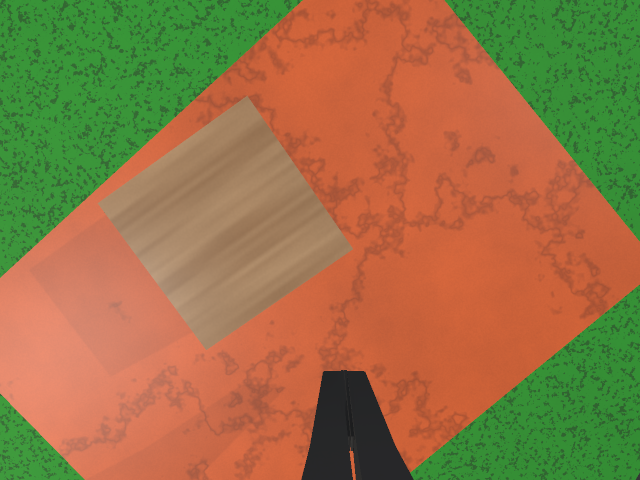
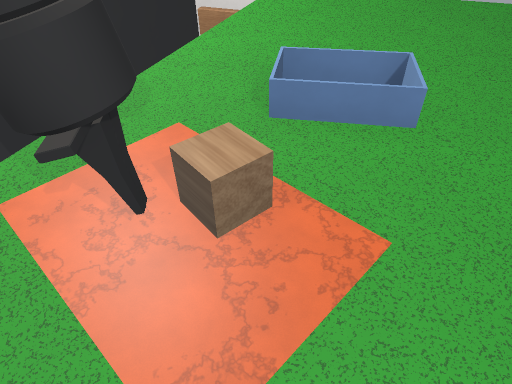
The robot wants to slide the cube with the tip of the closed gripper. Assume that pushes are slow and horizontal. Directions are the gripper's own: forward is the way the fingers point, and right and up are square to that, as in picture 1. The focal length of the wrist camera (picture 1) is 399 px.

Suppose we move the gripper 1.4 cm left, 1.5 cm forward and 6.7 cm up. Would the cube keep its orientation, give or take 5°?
No.

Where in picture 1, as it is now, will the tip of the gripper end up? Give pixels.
(308, 196)

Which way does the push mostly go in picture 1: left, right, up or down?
up

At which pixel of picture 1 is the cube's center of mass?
(243, 222)

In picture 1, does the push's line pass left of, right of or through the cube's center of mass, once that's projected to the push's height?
Right of it

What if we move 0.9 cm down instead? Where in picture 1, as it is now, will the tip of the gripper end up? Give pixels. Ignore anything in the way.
(343, 396)

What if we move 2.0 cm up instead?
(344, 329)

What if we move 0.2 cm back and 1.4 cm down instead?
(343, 408)

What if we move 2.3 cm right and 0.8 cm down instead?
(401, 394)

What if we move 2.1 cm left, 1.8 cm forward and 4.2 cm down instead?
(294, 429)

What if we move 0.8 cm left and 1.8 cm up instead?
(322, 334)
